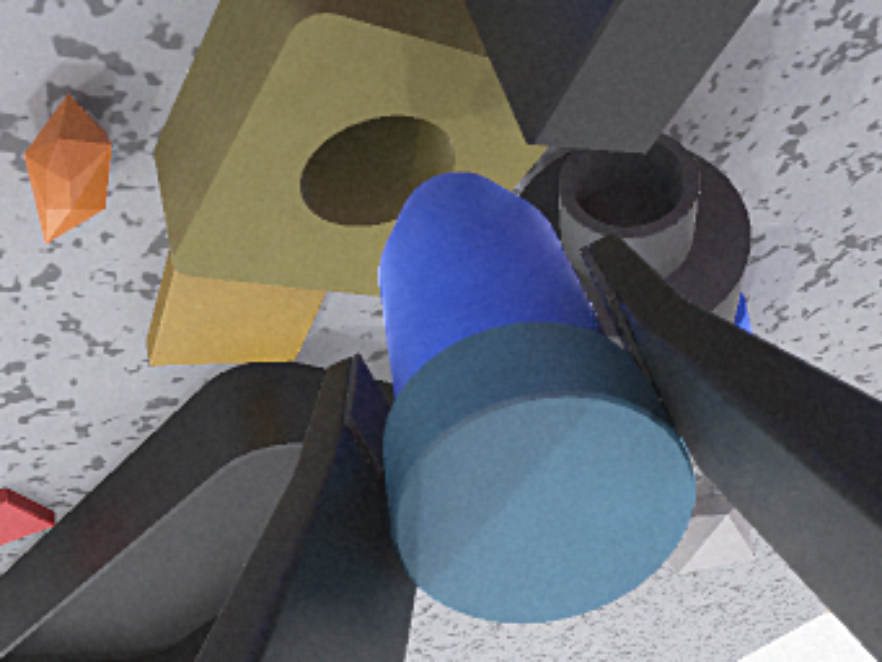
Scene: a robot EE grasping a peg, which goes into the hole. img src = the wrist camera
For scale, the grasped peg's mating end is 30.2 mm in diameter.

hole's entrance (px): (378, 174)
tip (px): (456, 225)
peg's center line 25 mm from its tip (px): (476, 293)
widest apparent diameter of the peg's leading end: 115 px
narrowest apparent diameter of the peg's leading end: 103 px
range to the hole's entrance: 19.2 cm
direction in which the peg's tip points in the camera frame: [-0.09, -0.53, 0.84]
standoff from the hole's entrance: 19.7 mm
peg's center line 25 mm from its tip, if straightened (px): (498, 340)

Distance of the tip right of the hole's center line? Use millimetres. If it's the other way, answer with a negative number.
10.5

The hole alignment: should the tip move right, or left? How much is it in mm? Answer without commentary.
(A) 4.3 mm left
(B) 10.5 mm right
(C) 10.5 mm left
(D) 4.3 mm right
C

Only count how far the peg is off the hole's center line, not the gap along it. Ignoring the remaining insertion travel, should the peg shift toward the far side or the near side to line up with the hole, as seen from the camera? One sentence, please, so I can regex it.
It should shift toward the far side.

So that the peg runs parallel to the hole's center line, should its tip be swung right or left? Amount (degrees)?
2° left

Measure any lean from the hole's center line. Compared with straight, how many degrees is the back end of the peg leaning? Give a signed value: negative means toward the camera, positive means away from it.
-28°

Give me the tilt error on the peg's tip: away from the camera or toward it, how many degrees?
Away from the camera, 28°
